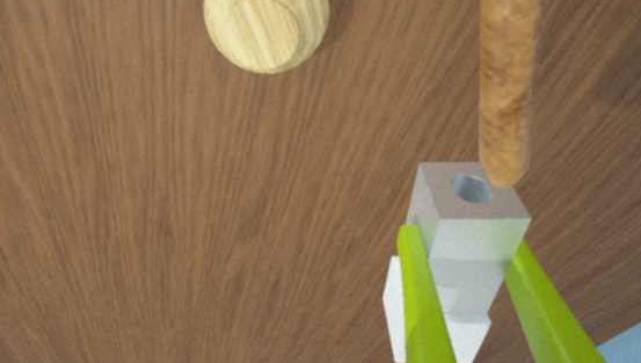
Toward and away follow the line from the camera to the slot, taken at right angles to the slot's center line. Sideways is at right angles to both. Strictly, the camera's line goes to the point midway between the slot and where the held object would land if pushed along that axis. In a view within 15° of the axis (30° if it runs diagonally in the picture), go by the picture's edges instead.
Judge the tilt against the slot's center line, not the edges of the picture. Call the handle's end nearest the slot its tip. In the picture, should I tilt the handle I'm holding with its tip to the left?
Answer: Yes
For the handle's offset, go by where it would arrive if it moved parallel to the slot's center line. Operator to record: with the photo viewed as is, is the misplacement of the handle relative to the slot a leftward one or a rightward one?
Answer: Rightward
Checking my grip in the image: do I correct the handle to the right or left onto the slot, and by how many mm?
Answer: Left, 5.2 mm
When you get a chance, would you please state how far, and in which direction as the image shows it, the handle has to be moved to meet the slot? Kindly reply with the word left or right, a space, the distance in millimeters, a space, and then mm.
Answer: left 5.2 mm
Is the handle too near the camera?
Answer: Yes
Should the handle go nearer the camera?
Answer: No
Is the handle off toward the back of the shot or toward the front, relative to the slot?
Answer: Toward the front
